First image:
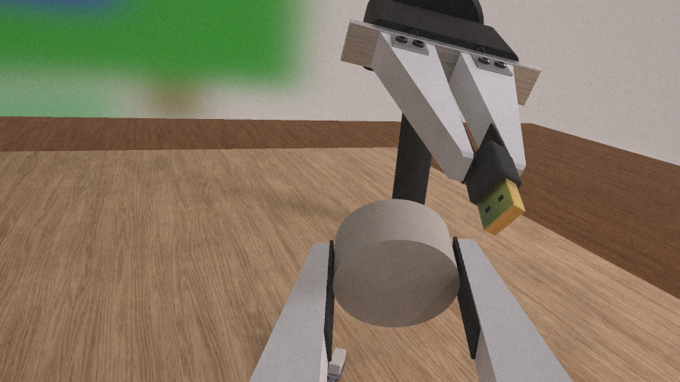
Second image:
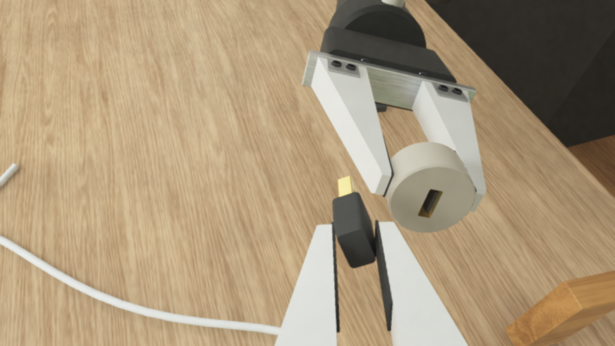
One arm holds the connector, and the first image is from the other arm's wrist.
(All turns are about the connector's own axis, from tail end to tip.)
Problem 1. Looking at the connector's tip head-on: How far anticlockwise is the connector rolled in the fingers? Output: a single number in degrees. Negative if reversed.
-19

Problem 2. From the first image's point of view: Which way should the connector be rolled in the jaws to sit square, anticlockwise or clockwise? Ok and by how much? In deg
19 deg anticlockwise

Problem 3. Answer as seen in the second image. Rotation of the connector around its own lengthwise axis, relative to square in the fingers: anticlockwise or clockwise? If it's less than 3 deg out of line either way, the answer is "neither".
anticlockwise

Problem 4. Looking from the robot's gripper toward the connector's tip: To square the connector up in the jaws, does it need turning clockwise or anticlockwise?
clockwise
